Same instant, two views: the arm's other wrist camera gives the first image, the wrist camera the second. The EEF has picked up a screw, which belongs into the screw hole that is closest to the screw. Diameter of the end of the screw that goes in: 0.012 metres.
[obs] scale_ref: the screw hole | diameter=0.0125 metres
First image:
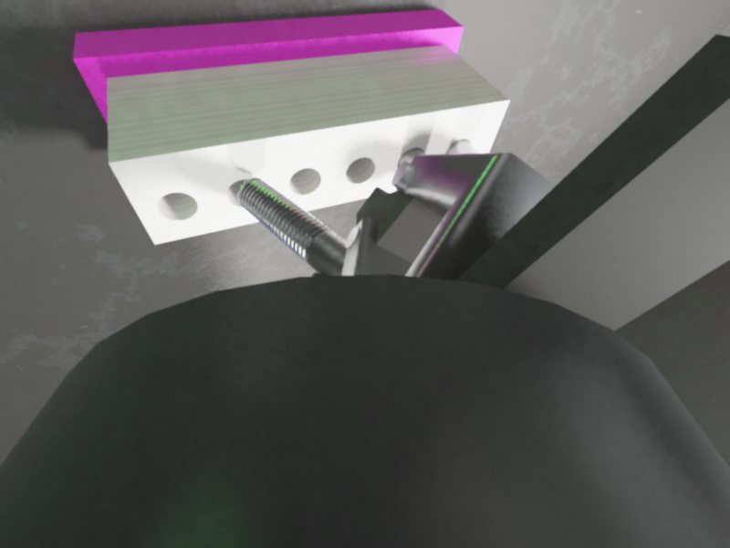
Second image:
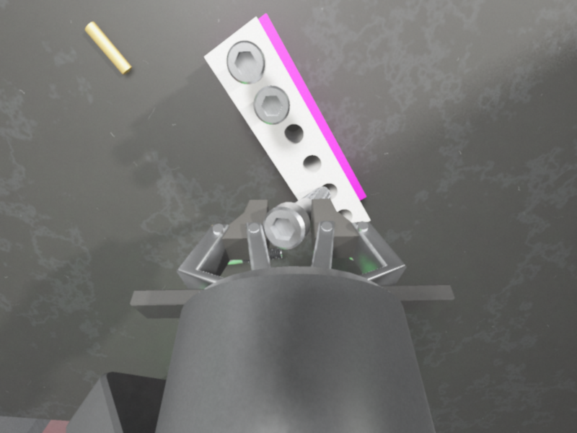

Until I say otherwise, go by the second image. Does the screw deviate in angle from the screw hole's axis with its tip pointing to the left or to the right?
right

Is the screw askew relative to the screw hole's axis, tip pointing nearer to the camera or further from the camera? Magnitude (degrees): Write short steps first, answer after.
Tip at (322, 195)
50 mm back along its center line: (300, 213)
If it were straight, that would be at (332, 231)
The difference has a component of 24.0 px nearer to the camera
At about 1.78 px/mm, that's 24.0 / 1.78 = 13.5 mm
Its rear end leans asin(13.5 / 50) = 16° that way, so its tip points further from the camera
Answer: further, 16°
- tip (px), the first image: (253, 193)
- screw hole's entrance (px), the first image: (244, 193)
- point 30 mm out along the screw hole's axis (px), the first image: (264, 255)
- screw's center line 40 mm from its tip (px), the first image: (323, 249)
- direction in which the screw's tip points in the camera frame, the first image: [-0.66, -0.52, 0.55]
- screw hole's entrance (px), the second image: (328, 191)
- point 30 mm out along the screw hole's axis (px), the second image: (335, 210)
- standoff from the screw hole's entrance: 5.6 mm
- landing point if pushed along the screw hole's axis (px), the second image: (321, 191)
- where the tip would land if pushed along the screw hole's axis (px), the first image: (249, 182)

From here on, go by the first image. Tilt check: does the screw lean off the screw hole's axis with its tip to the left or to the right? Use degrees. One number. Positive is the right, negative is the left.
-19
